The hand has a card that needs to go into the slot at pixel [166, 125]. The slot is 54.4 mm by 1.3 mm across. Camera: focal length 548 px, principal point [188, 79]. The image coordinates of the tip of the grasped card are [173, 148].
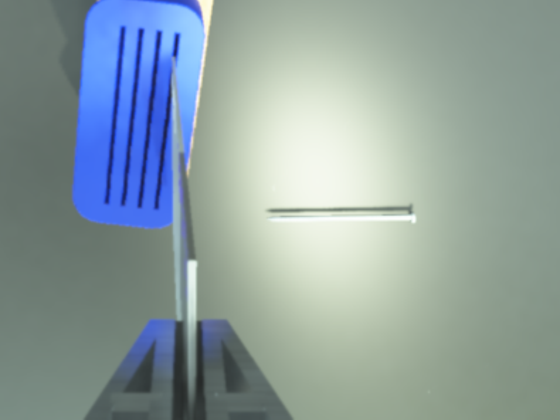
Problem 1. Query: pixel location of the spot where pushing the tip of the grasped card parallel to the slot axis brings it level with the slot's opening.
[174, 141]

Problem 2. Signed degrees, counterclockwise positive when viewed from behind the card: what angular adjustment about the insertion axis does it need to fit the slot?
-7.2

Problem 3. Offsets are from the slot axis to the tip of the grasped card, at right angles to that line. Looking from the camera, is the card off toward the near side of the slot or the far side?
Far side

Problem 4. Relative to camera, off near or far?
Far

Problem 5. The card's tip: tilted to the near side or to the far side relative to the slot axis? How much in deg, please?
2.1 degrees to the near side

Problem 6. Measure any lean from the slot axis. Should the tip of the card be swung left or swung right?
It should be swung right.
